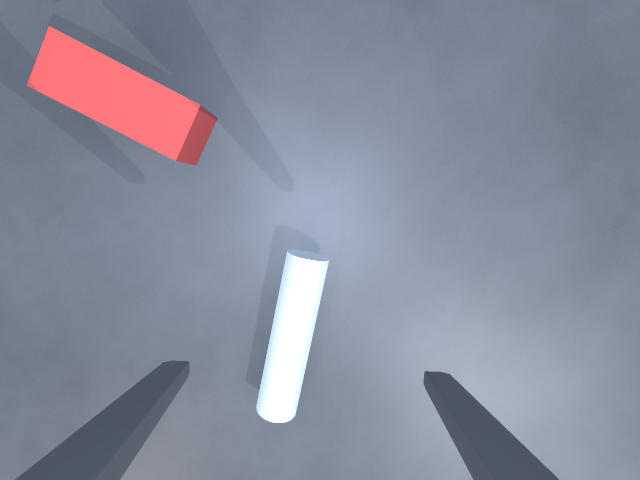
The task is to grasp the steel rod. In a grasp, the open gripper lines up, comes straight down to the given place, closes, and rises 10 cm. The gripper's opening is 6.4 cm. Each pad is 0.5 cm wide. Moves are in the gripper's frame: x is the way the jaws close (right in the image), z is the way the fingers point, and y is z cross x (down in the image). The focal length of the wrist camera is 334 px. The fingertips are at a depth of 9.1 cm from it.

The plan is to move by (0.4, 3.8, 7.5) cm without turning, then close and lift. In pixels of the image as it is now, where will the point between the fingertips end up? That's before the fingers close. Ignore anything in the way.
(316, 363)

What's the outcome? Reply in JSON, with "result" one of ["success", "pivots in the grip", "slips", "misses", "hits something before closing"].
{"result": "success"}
